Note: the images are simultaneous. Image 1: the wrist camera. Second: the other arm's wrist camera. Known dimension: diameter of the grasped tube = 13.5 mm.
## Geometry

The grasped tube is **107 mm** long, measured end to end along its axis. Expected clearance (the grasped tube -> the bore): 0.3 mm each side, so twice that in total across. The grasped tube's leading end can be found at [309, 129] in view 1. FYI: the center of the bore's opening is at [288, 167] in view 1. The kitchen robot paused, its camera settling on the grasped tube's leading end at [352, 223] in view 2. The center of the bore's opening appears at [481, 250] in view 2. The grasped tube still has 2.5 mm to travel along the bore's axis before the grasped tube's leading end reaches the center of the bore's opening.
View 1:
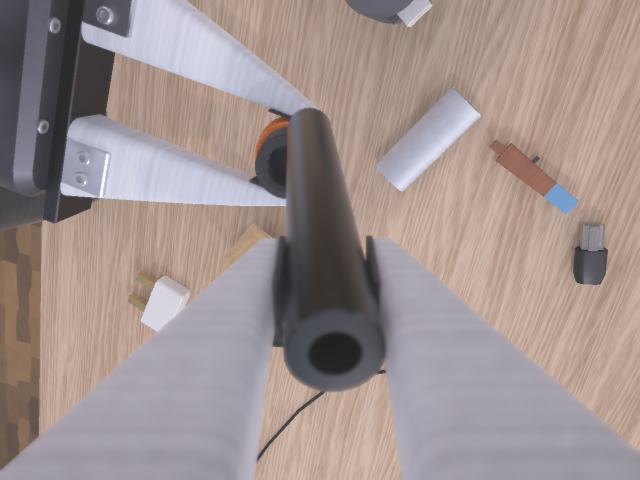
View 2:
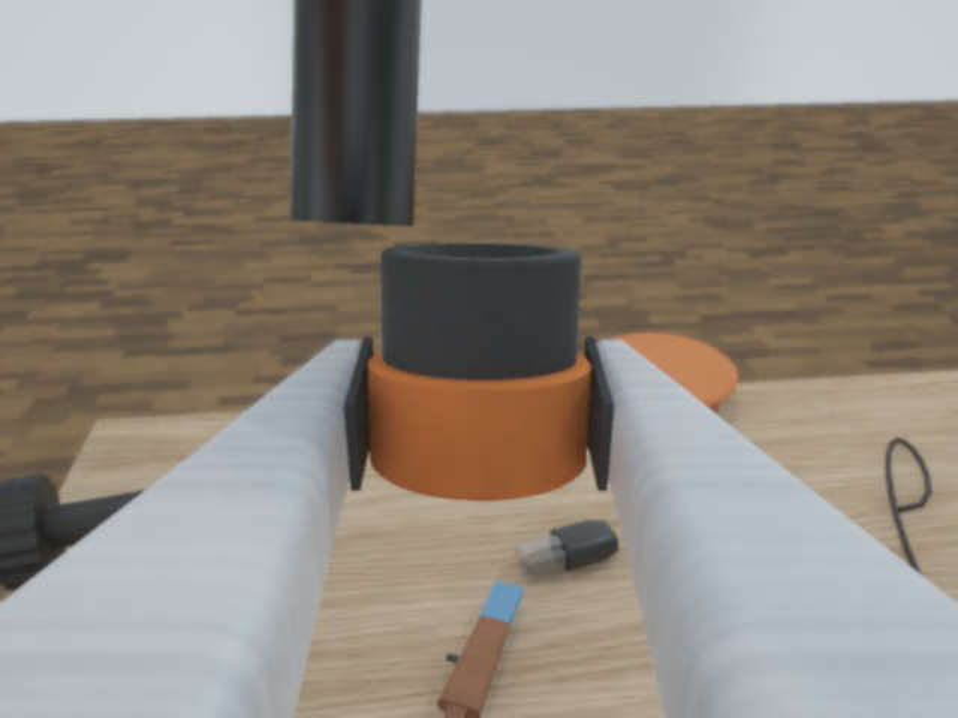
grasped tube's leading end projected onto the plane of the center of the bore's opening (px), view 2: [353, 246]

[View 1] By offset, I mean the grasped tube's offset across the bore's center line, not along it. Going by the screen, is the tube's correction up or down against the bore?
The correction is down on the screen.

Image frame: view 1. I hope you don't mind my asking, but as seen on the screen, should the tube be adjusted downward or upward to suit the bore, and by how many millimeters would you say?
Downward, 12.7 mm

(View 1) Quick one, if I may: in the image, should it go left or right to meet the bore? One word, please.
left
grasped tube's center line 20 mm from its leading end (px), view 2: [357, 33]
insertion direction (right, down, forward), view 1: [0.01, -0.40, 0.92]
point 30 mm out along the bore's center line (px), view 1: [281, 199]

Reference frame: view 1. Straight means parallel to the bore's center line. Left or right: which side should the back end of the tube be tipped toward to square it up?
Left

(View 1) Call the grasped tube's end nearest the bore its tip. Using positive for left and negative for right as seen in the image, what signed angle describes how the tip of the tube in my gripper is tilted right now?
3°

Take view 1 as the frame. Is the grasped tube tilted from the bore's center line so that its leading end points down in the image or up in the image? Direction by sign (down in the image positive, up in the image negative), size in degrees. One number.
-3
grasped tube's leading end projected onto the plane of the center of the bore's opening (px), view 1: [309, 128]
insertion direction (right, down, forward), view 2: [-0.01, 0.98, 0.22]

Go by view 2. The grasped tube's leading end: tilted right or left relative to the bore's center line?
left
